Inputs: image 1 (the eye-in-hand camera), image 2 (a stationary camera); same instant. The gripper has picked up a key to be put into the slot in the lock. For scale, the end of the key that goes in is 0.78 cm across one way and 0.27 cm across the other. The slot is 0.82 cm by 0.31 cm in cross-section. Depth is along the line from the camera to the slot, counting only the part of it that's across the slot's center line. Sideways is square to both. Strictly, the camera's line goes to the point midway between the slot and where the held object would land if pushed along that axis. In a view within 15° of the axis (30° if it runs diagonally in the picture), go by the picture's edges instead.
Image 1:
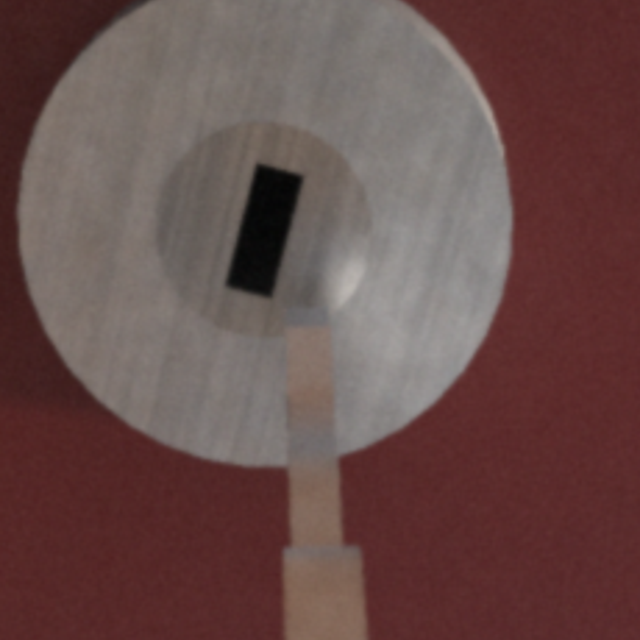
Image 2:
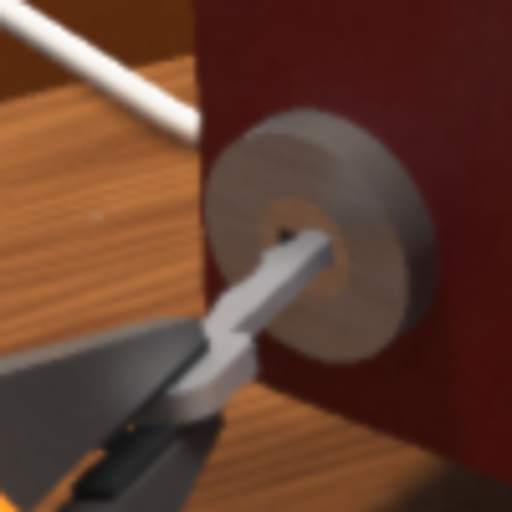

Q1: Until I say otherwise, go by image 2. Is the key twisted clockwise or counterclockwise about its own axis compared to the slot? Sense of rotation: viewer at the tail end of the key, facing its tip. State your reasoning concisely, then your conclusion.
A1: Across its tip, its midline runs from (311, 231) to (315, 251)
Matched to the slot, that would run from (314, 231) to (313, 251)
So it's rolled about 15° counterclockwise
=> counterclockwise

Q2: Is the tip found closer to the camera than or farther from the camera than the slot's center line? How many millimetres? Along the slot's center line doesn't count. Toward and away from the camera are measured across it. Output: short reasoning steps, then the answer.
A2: Image 2: tip at (313, 241), slot at (305, 247)
Image 1: tip at (306, 323), slot at (264, 231)
Let g be the gap along the axis, d the offset away from image 2's camera, and s the offset downward in image 2
s ≈ 0.0 mm
In image 2 it looks -1.3 mm out along the axis: 0.73 g + 0.68 d = -1.3
In image 1 it looks 4.9 mm out along the axis: 0.24 g - 0.72 d + 0.66 s = 4.9
Solving: g = 3.5 mm, d = -5.6 mm
=> 5.6 mm closer

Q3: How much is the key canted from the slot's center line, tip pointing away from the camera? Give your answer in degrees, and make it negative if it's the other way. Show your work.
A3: If it were straight, the key would be seen about 47° from end-on
It's seen about 33° from end-on
Its tail end leans 47 - 33 = 14° closer to the camera, so its tip points farther from the camera
=> 14
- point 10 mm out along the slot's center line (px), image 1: (255, 271)
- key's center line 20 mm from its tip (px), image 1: (314, 504)
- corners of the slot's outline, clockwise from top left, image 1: (256, 162), (304, 175), (271, 299), (224, 286)
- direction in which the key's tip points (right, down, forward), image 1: [-0.01, -0.64, 0.77]
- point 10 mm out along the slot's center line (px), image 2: (255, 282)
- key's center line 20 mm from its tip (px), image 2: (246, 303)
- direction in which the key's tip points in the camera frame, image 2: [0.33, -0.39, 0.86]
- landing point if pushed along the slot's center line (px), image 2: (330, 229)
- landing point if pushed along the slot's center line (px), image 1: (308, 308)
